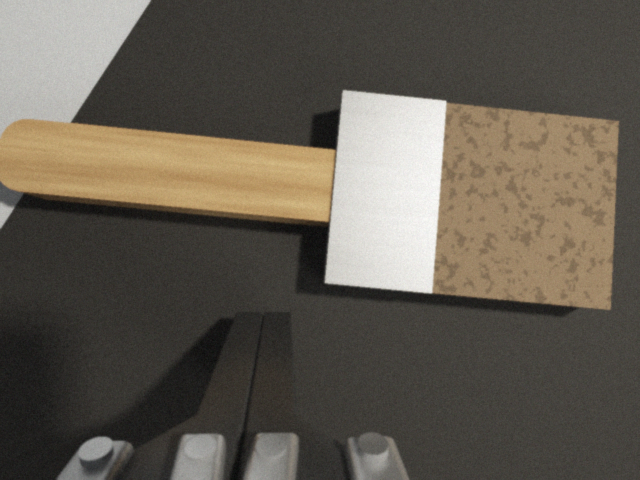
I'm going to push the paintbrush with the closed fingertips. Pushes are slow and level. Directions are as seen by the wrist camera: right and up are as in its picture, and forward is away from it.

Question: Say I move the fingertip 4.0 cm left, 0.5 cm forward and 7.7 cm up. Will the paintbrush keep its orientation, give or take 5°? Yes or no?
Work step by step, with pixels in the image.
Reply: The push goes from (264, 352) to (115, 56).
In the image, it goes mostly up.
The center of mass is at (363, 193).
The push's line passes left of the center of mass.
Pushing up, left of the center of mass, turns it clockwise.
Answer: No
